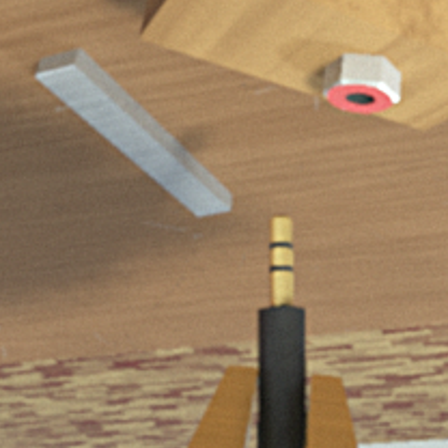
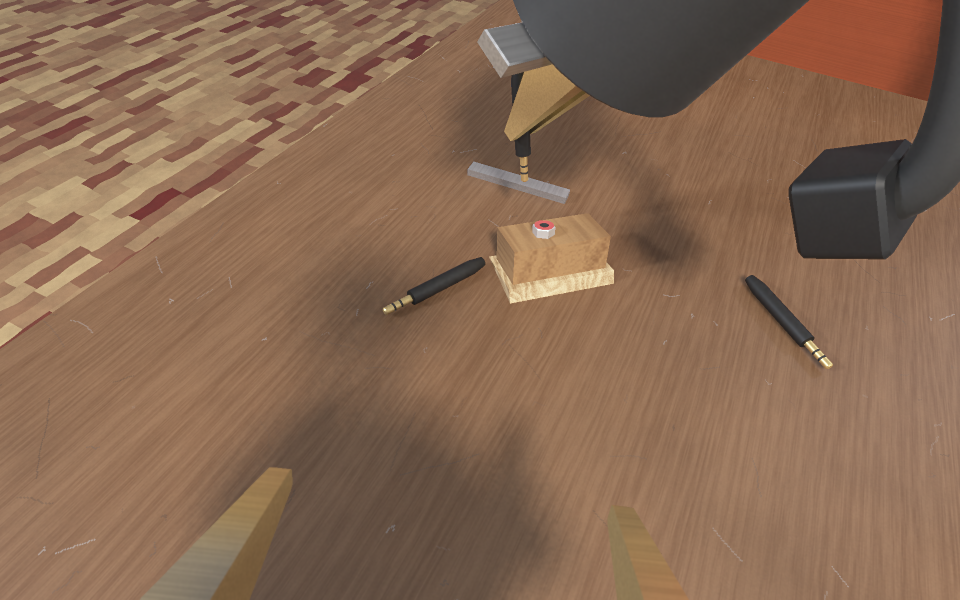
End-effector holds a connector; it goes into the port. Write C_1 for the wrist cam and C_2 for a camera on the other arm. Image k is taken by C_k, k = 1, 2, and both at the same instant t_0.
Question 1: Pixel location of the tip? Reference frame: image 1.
(280, 217)
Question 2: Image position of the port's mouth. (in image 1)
(360, 98)
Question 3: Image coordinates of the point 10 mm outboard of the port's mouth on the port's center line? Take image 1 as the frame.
(354, 167)
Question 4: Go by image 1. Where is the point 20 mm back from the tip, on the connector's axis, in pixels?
(281, 352)
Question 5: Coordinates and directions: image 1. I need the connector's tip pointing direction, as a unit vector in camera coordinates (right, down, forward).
[-0.03, -0.92, 0.40]
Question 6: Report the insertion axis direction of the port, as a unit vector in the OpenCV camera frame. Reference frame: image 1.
[0.10, -0.90, 0.41]
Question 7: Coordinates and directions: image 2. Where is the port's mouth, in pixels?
(544, 225)
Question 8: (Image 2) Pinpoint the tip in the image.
(524, 180)
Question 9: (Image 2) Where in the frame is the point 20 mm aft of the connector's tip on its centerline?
(522, 141)
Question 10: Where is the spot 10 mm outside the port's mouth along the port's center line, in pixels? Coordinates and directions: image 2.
(545, 205)
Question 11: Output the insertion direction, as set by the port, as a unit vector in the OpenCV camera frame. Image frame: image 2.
[-0.01, 0.80, 0.61]
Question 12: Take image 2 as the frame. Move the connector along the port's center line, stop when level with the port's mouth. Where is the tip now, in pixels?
(523, 202)
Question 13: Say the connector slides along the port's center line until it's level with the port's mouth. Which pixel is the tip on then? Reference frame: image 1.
(289, 148)
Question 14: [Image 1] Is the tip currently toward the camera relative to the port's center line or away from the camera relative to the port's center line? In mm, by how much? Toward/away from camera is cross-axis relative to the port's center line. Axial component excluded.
21.8 mm away
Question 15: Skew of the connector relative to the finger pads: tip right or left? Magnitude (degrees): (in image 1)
7.6 deg left
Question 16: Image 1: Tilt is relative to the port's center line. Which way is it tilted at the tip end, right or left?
left
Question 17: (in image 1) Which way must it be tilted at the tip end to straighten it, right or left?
right
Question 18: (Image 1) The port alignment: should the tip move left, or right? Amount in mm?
9.6 mm right
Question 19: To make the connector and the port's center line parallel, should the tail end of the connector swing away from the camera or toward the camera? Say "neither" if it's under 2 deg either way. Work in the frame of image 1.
neither
